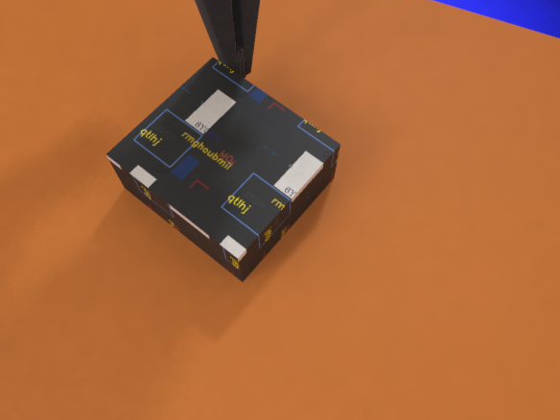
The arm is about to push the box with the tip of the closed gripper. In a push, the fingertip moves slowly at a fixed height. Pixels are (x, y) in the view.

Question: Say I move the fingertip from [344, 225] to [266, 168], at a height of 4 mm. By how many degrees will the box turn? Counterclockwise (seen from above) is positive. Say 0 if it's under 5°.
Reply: 13

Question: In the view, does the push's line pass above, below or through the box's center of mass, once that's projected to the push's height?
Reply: Above it

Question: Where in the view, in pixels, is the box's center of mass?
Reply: [227, 167]
